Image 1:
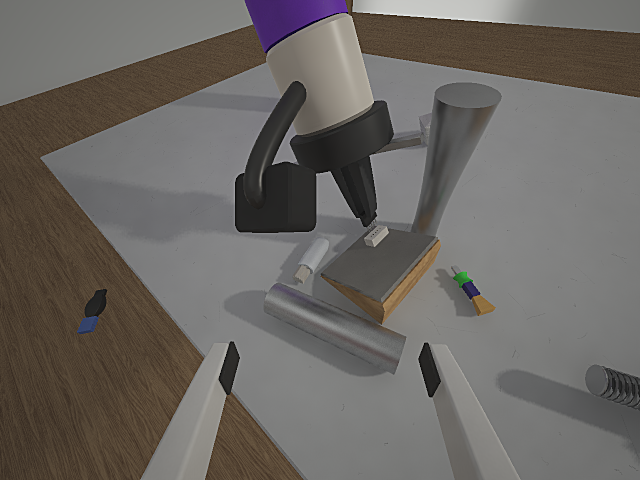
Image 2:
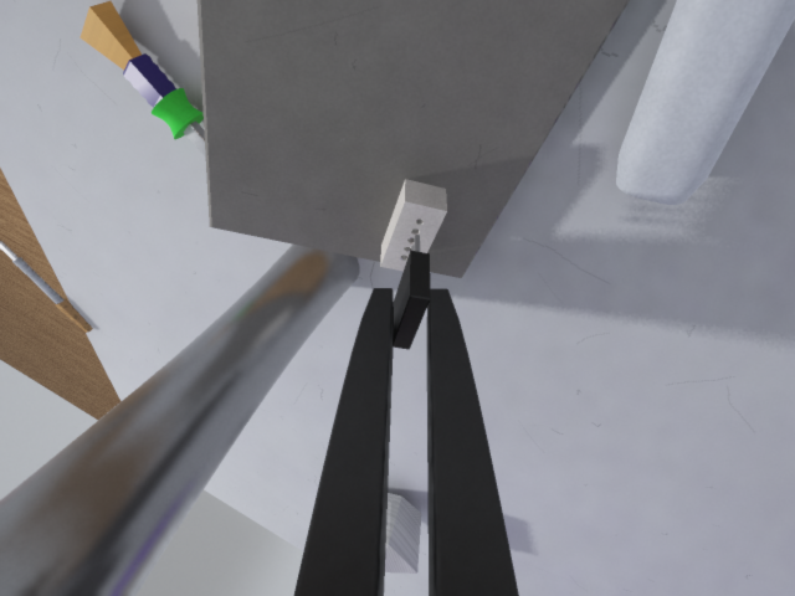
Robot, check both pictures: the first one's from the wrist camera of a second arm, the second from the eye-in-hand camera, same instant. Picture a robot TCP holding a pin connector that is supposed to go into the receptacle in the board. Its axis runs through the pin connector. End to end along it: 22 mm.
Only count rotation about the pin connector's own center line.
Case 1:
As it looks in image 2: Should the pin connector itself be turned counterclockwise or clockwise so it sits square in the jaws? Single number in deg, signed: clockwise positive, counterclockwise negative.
-13.4
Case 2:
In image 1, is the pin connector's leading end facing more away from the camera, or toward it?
away
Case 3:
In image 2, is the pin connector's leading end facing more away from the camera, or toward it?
away
